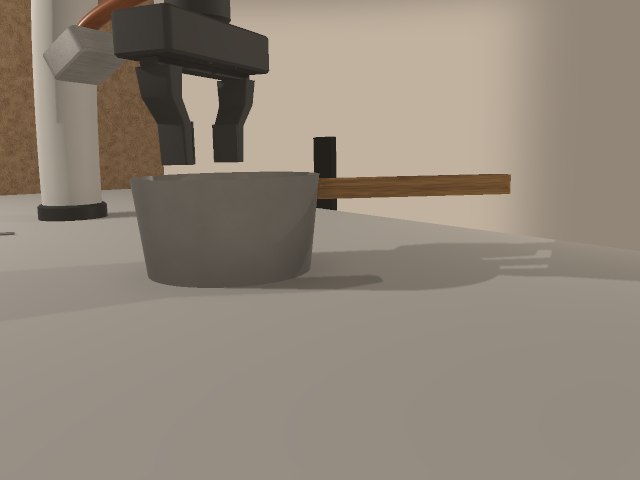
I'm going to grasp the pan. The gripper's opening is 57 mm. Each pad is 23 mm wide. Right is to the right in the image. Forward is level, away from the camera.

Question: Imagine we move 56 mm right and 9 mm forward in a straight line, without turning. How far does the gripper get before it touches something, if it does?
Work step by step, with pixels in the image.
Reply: Path of the gripper's tip: (205, 163) to (280, 161)
Height above the table: 78 mm to 78 mm
Nothing is in the way.
Answer: All the way
